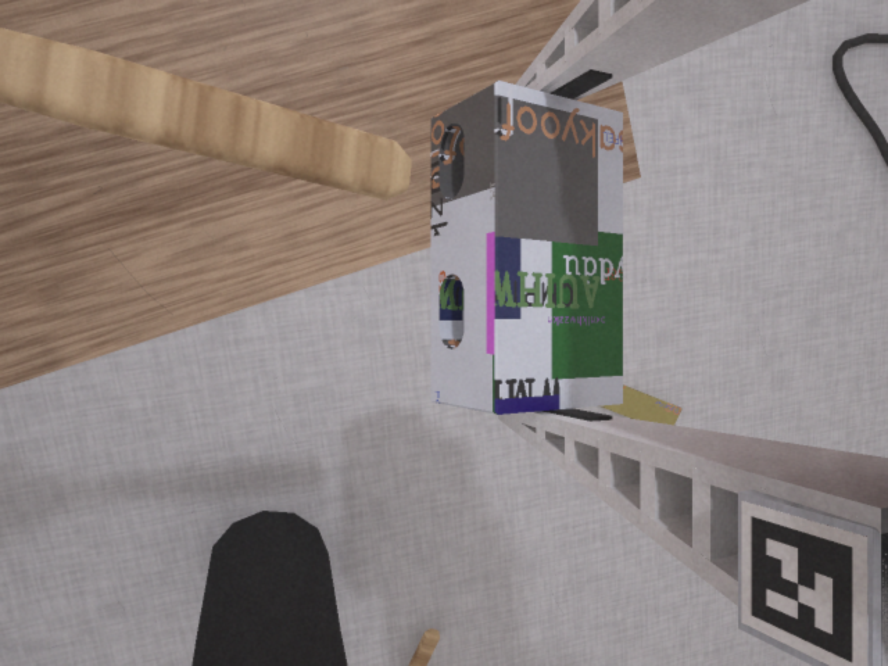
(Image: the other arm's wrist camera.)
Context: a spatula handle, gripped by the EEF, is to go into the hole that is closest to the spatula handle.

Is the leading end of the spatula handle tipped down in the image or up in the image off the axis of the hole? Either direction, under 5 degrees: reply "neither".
down
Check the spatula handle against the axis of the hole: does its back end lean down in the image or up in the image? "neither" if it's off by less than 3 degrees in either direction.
up
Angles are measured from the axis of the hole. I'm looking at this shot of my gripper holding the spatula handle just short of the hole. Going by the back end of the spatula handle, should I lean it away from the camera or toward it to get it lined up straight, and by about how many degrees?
Toward the camera, 2°
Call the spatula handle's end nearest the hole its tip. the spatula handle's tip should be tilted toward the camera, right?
no
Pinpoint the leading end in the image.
[406, 175]
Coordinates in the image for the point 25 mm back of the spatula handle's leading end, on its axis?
[293, 144]
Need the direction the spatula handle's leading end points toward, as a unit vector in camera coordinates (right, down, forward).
[0.85, 0.11, 0.52]
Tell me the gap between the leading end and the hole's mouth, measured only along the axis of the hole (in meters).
0.0114
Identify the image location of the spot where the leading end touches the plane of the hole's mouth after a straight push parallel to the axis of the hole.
[451, 181]
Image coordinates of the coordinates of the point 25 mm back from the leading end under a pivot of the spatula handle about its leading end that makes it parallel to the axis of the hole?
[292, 158]
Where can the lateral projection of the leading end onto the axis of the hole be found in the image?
[406, 153]
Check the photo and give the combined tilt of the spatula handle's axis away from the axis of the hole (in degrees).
6
